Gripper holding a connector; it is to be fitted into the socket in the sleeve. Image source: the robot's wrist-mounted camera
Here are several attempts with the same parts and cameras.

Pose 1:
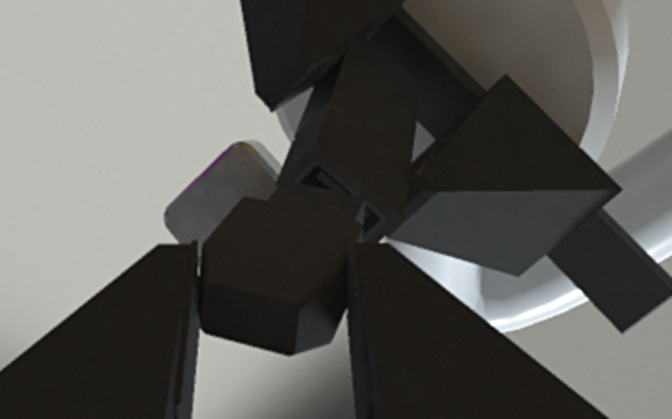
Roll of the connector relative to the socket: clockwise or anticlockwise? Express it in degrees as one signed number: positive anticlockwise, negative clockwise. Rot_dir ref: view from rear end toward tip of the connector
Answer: 36
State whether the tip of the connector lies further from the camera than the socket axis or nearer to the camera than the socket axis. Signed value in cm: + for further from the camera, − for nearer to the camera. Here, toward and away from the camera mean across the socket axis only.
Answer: -0.35
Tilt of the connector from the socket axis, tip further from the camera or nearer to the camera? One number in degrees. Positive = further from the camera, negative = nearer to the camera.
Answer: 8

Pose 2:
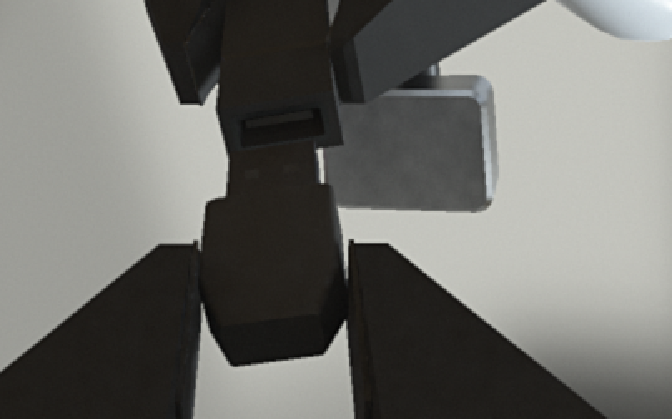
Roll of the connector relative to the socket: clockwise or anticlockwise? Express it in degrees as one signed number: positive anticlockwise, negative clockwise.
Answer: -1
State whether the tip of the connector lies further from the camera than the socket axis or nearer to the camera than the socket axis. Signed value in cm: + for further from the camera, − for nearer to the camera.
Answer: 0.13
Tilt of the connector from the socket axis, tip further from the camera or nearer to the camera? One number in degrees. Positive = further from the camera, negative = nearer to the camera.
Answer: 1

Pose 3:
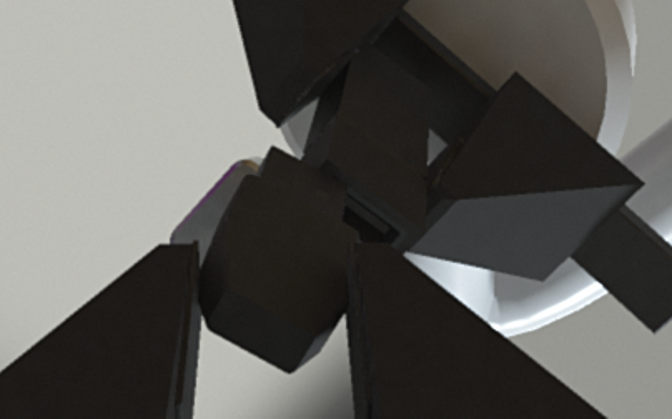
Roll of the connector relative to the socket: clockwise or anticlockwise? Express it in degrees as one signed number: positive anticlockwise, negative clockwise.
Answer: 9
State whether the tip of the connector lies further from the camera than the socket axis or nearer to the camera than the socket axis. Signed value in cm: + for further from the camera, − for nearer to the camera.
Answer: -0.44
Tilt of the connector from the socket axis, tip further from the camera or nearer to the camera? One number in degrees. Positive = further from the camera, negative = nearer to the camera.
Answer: 0

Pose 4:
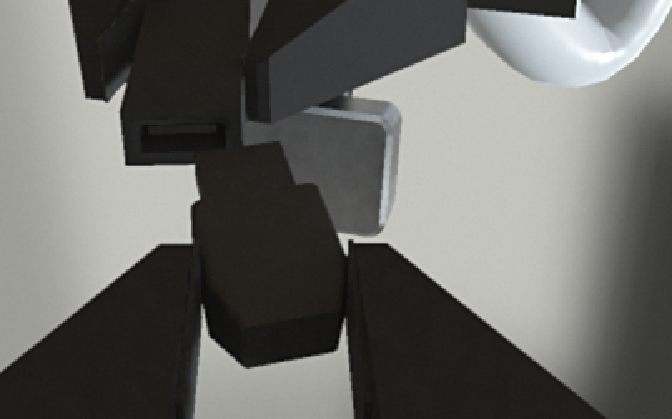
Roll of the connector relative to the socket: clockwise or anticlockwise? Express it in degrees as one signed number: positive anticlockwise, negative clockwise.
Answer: -1
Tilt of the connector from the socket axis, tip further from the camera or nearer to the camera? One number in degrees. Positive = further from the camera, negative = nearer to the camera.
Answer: 2
